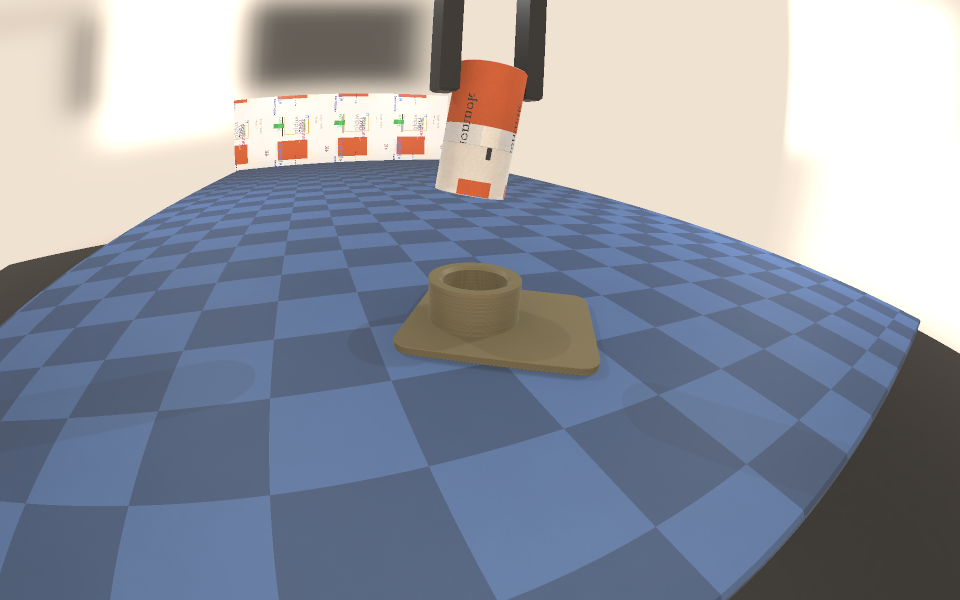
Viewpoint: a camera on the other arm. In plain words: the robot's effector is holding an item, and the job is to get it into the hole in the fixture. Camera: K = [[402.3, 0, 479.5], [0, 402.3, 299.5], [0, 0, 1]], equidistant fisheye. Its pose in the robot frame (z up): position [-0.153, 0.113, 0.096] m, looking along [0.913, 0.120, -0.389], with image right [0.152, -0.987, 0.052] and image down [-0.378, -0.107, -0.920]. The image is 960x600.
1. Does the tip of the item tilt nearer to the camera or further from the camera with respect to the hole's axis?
Nearer
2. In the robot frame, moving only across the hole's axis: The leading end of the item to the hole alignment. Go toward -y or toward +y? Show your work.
Move to the right ≈ 4.9 mm, along [0.16, -0.99, 0.00]
Move further from the camera ≈ 6.2 mm, along [0.99, 0.16, 0.00]
y: 4.9 × -0.99 + 6.2 × 0.16 = -3.9 mm
Answer: -y
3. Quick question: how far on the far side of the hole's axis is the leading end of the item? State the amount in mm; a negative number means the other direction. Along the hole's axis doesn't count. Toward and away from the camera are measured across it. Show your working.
Tip at (469, 193), hole at (475, 276)
Gap along the axis ≈ 43.9 mm
Pushed straight in, it lands at (465, 280)
Its miss has a component of 4.1 px nearer to the camera
Scale that way ≈ 0.67 px/mm
Offset = 4.1 / 0.67 = 6.1 mm
Answer: -6.1
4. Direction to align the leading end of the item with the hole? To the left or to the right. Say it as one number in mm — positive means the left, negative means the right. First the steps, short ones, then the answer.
Tip at (469, 193), hole at (475, 276)
Gap along the axis ≈ 43.9 mm
Pushed straight in, it lands at (465, 280)
Its miss has a component of 9.6 px to the left
Scale that way ≈ 1.96 px/mm
Offset = 9.6 / 1.96 = 4.9 mm
Answer: -4.9
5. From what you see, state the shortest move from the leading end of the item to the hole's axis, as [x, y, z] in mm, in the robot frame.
[6.9, -3.9, 0.0]
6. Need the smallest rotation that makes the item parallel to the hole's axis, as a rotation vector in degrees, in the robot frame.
[-7, -4, 0]
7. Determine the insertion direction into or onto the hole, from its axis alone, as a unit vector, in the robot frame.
[0.00, 0.00, -1.00]
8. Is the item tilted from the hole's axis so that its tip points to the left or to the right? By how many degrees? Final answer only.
7° left
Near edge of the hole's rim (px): (475, 288)
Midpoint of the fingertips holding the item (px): (487, 95)
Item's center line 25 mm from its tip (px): (478, 141)
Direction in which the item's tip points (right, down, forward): [-0.18, 0.93, 0.33]
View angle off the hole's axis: 70°
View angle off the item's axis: 85°
